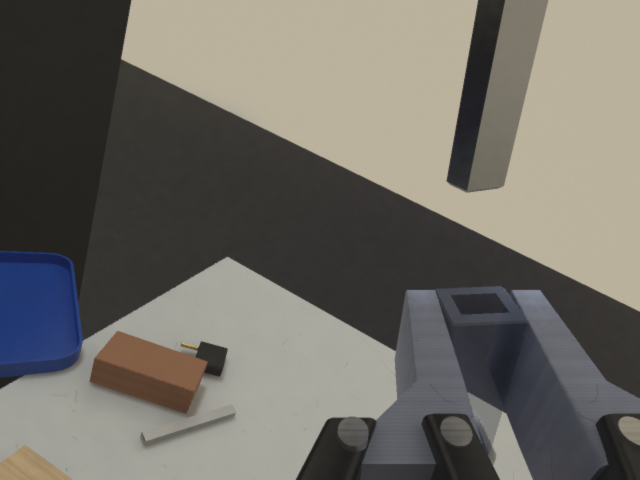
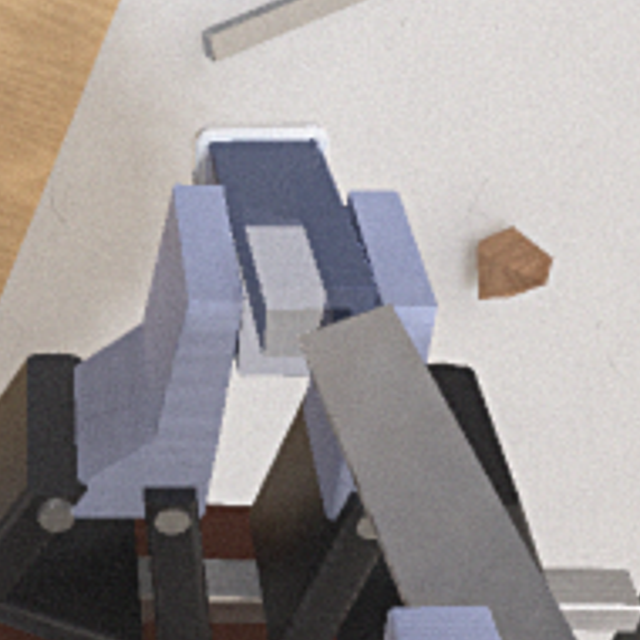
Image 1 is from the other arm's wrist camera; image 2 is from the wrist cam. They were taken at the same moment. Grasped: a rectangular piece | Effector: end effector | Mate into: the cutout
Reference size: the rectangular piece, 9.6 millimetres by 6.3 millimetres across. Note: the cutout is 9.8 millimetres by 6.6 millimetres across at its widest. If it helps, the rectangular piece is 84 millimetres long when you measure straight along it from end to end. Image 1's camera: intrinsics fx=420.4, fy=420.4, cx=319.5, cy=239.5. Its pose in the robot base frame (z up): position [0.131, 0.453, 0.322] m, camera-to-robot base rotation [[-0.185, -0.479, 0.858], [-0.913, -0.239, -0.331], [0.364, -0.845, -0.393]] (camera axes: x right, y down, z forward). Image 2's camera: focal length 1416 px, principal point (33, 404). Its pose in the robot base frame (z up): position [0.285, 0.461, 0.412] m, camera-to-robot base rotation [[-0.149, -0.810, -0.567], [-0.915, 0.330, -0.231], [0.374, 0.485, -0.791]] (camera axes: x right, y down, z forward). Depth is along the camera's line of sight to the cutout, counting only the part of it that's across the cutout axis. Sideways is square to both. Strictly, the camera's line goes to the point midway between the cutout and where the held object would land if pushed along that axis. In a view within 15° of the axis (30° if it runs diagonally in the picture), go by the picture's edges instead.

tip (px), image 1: (474, 186)
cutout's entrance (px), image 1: (479, 303)
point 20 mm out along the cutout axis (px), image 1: (498, 215)
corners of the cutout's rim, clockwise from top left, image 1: (450, 295), (495, 293), (509, 312), (461, 314)
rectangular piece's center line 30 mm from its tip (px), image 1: (508, 23)
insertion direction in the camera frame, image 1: [0.01, 0.88, 0.48]
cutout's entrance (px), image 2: (307, 333)
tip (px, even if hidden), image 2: (350, 342)
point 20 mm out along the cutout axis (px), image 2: (337, 432)
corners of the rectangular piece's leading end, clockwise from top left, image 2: (304, 336), (384, 307), (396, 347), (317, 375)
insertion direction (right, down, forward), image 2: [0.00, -0.57, 0.82]
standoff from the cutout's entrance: 21 mm
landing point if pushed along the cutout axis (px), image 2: (315, 243)
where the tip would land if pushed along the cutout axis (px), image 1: (458, 272)
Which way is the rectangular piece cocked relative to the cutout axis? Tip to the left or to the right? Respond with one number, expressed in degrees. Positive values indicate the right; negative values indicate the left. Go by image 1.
-1
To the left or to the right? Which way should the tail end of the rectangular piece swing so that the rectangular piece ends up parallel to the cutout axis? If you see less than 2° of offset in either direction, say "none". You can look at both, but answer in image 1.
none
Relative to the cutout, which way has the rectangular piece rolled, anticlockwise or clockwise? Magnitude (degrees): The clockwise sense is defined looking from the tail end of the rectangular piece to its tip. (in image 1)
anticlockwise, 20°
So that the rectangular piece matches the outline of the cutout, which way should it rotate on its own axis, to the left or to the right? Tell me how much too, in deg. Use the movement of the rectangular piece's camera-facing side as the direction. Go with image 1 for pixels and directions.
left, 20°
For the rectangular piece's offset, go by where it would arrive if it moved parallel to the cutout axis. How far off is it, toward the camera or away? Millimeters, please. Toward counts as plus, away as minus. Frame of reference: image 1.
-11 mm
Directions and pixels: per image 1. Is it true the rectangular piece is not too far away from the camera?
No
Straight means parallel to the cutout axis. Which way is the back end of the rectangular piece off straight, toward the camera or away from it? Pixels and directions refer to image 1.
Away from the camera, by 3°.
